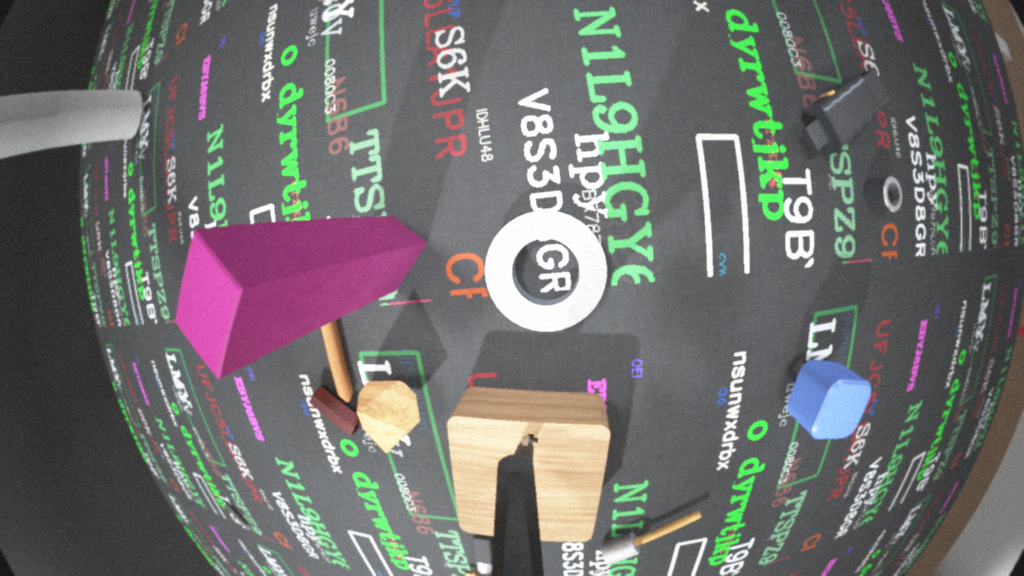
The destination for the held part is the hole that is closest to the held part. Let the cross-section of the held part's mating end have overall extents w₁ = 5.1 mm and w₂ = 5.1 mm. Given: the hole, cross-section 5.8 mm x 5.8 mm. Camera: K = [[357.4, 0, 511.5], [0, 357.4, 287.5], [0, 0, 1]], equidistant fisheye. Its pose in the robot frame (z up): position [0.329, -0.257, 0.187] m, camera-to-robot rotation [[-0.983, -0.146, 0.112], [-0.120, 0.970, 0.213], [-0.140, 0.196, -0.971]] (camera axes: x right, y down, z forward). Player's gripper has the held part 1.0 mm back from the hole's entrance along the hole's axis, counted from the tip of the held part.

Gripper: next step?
Swing the held part's rear end 9.3 degrees away from the viewer, pivoting on its tip. Shift the held part 1 mm to the right. Then guide it straight in.

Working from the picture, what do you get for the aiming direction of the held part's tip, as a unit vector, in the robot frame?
[-0.02, 0.16, -0.99]

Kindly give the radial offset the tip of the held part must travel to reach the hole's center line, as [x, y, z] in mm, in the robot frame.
[-1.2, -0.2, 0.0]

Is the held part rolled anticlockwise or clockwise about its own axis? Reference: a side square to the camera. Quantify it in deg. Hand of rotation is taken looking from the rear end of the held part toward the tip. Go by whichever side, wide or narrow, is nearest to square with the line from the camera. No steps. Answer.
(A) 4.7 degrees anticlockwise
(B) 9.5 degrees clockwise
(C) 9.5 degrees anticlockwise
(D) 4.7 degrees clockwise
C

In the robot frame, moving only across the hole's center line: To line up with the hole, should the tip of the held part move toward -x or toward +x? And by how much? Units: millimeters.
-x, 1 mm

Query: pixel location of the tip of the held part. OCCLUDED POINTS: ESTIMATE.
(527, 441)

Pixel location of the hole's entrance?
(530, 439)

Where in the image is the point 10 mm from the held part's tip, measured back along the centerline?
(524, 453)

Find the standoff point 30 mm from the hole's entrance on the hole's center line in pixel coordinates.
(521, 492)

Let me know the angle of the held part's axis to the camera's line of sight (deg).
27.0 degrees

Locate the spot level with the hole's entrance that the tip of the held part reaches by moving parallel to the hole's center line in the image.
(527, 439)
